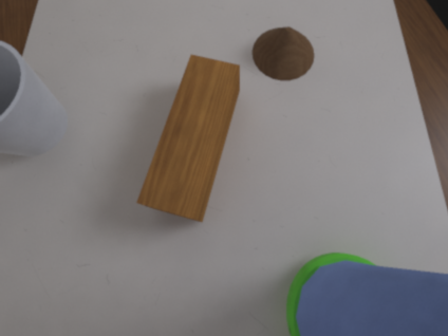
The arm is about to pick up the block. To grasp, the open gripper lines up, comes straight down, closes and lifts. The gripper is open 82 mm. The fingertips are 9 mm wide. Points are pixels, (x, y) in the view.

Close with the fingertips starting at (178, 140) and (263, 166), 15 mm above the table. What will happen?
A finger hits the block on the way in.
